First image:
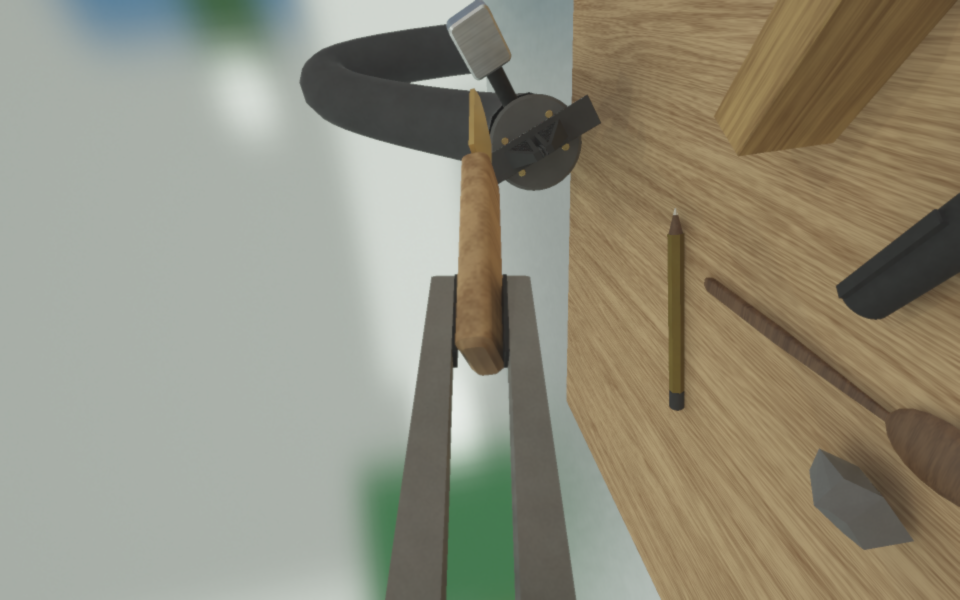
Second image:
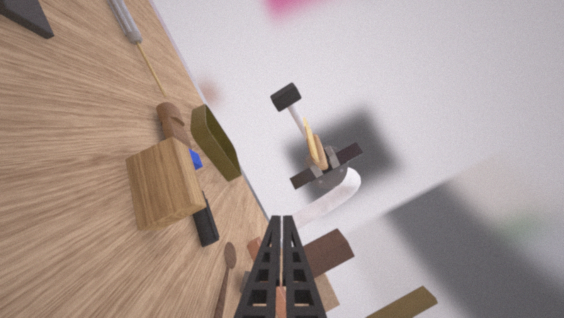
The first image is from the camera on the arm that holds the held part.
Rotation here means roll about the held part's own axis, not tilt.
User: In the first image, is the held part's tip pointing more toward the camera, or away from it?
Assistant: Away

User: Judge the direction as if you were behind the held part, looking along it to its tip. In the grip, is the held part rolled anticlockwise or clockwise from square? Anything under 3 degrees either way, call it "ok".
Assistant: Anticlockwise

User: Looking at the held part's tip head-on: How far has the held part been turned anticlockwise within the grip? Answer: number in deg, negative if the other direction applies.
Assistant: -15

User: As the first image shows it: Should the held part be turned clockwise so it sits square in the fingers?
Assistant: Yes
